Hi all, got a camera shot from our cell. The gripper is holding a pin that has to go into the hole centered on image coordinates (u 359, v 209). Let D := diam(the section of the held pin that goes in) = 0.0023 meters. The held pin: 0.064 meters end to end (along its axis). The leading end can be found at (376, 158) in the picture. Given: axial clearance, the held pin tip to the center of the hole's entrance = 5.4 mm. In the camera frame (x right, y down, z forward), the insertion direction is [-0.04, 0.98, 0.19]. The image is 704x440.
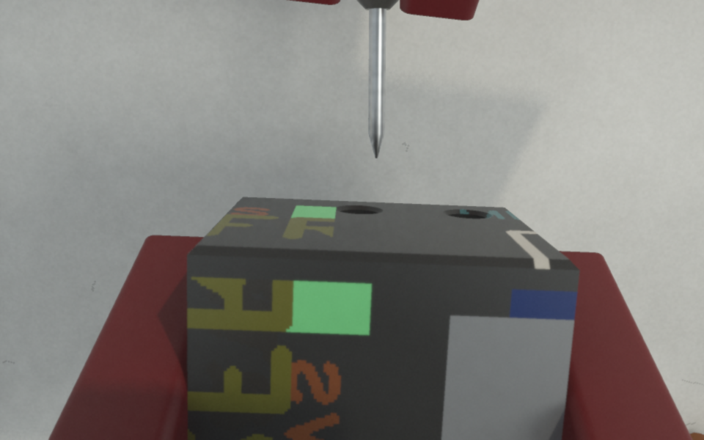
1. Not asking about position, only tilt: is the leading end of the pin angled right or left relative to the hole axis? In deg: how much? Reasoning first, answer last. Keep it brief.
Leading end at (376, 158)
10 mm back along its center line: (377, 83)
If it were straight, that would be at (379, 83)
The difference has a component of 3.0 px left
At about 7.54 px/mm, that's 3.0 / 7.54 = 0.4 mm
Its rear end leans asin(0.4 / 10) = 2° that way, so its leading end points right
Answer: 2 degrees right
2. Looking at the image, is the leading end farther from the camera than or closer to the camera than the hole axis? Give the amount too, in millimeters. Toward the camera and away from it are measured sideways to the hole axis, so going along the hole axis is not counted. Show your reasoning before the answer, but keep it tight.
Leading end at (376, 158), hole at (359, 209)
Gap along the axis ≈ 5.4 mm
Pushed straight in, it lands at (374, 197)
Its miss has a component of 12.7 px farther from the camera
Scale that way ≈ 1.33 px/mm
Offset = 12.7 / 1.33 = 9.5 mm
Answer: 9.5 mm farther
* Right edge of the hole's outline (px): (379, 210)
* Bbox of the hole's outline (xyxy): [338, 205, 379, 213]
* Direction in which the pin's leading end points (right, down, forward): [0.00, 0.98, 0.19]
